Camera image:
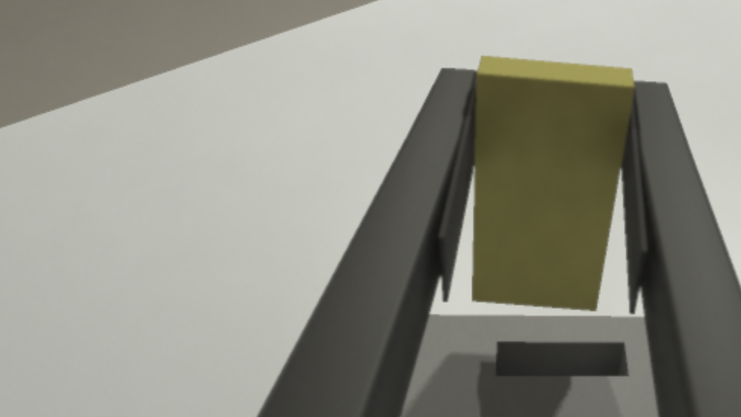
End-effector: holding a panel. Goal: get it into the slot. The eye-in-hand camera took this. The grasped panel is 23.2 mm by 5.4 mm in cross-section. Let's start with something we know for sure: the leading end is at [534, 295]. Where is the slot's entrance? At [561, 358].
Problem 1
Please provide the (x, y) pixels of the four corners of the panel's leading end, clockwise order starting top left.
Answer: [475, 278], [595, 288], [596, 312], [471, 302]

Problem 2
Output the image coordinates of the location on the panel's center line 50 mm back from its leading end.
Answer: [556, 72]

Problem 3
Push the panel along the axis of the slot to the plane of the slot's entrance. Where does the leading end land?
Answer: [532, 332]

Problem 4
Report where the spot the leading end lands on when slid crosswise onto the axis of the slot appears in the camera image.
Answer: [565, 321]

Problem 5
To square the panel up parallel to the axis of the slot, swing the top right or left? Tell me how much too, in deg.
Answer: Left, 1°

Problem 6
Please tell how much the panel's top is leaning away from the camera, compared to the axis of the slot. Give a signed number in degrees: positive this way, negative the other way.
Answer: +1

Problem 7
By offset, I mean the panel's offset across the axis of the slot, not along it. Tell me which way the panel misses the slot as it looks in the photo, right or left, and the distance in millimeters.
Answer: Left, 6.0 millimeters

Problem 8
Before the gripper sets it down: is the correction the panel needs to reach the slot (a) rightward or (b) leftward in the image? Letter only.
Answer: a

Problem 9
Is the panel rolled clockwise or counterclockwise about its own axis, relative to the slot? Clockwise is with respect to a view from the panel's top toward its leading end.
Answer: Clockwise

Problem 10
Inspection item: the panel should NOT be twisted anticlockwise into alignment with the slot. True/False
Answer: False

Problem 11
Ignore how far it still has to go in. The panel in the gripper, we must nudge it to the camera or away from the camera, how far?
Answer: To the camera, 5.2 mm.

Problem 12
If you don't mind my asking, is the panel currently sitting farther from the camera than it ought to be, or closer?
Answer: farther
